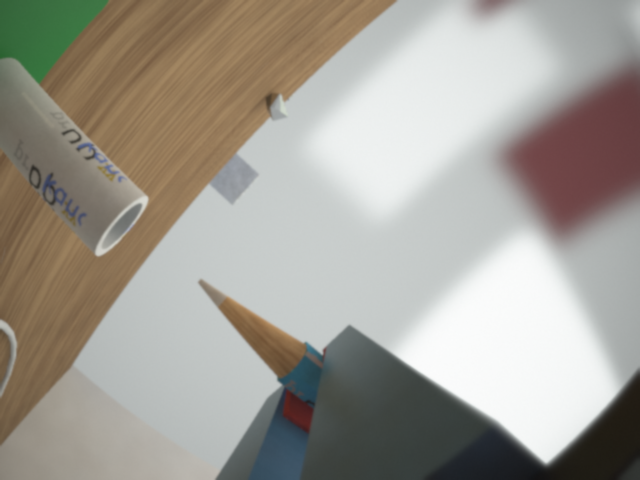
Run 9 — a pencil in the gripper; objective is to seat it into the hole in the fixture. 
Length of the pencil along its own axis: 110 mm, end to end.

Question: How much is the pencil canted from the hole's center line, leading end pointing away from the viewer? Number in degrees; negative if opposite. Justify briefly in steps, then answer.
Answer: Leading end at (199, 280)
30 mm back along its center line: (306, 372)
If it were straight, that would be at (306, 365)
The difference has a component of 4.5 px toward the viewer
At about 1.84 px/mm, that's 4.5 / 1.84 = 2.4 mm
Its tail end leans asin(2.4 / 30) = 5° that way, so its leading end points away from the viewer
Answer: +5
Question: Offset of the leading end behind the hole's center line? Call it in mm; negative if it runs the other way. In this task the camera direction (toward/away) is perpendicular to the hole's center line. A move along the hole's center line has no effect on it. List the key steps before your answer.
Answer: Leading end at (199, 280), hole at (122, 226)
Gap along the axis ≈ 18.5 mm
Pushed straight in, it lands at (133, 220)
Its miss has a component of 4.9 px away from the viewer
Scale that way ≈ 1.07 px/mm
Offset = 4.9 / 1.07 = 4.6 mm
Answer: +4.6
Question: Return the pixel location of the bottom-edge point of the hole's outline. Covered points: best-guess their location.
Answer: (102, 249)
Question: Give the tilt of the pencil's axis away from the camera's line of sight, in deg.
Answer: 87
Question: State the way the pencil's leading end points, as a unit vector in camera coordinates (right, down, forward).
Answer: [-0.72, -0.68, -0.12]
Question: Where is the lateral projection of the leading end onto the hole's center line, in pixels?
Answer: (192, 290)
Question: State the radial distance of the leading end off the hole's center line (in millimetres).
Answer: 5.2
